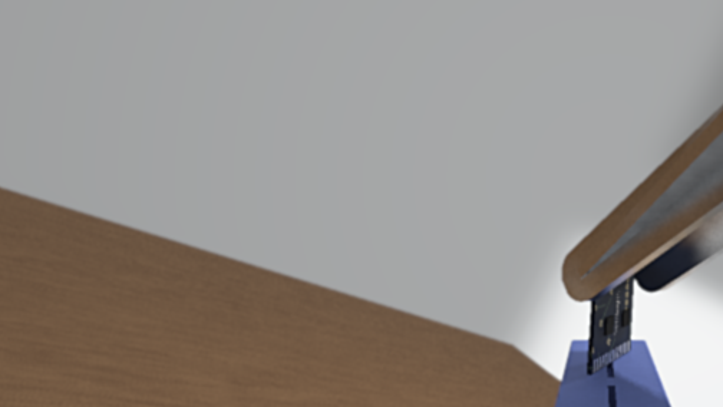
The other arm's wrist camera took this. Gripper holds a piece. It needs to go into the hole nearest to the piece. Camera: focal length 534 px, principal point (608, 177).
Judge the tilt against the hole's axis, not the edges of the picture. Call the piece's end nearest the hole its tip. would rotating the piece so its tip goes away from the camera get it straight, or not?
no
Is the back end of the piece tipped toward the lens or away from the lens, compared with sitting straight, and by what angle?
Toward the lens, 2°
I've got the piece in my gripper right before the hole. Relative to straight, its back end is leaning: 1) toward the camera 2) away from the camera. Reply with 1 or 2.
1
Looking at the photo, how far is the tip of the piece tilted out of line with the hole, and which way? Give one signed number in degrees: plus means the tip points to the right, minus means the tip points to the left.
-3°
